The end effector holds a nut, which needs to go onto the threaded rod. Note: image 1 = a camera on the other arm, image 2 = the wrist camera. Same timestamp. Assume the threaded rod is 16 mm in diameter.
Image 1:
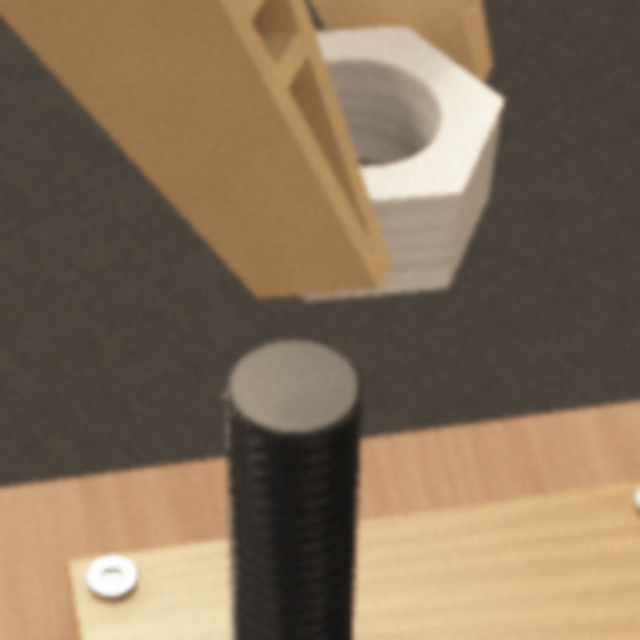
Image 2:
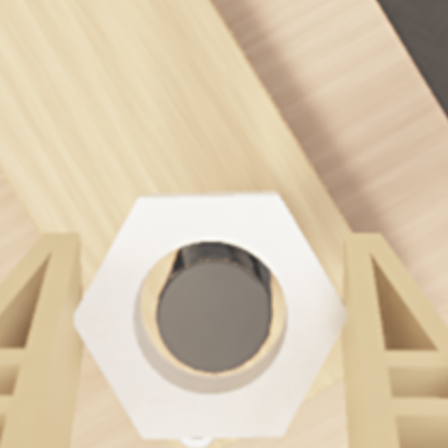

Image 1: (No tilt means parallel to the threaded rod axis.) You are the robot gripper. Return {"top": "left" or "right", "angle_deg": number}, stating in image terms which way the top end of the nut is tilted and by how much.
{"top": "right", "angle_deg": 3}
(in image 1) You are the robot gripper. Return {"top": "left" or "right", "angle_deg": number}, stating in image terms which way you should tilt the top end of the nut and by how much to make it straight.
{"top": "left", "angle_deg": 3}
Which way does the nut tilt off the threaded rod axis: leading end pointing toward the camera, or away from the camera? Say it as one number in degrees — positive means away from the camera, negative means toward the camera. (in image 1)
1
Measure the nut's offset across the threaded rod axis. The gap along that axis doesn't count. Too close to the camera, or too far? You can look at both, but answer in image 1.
Too close.
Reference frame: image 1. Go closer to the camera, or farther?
Farther.
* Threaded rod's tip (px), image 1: [294, 385]
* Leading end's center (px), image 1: [351, 210]
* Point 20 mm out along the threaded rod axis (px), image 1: [295, 255]
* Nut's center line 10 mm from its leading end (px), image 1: [358, 138]
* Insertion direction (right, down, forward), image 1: [-0.01, 0.67, 0.74]
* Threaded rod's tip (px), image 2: [213, 317]
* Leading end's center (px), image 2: [213, 303]
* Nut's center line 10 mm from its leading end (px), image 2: [211, 313]
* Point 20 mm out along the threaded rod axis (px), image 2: [208, 345]
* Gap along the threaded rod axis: 29.3 mm
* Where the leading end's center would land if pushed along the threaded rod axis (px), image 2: [220, 268]
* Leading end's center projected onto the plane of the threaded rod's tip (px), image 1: [345, 405]
